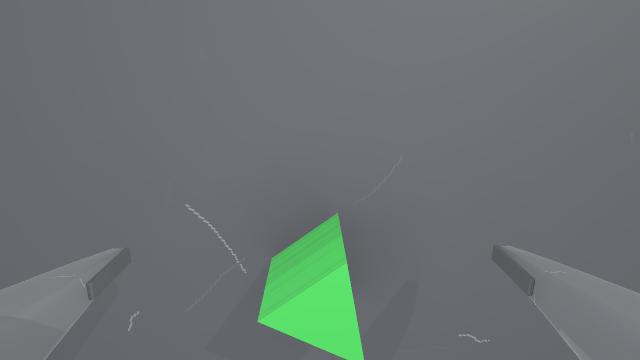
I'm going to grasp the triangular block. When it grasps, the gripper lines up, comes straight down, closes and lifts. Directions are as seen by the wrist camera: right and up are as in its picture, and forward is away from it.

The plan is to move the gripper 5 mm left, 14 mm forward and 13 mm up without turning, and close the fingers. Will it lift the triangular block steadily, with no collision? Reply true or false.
false
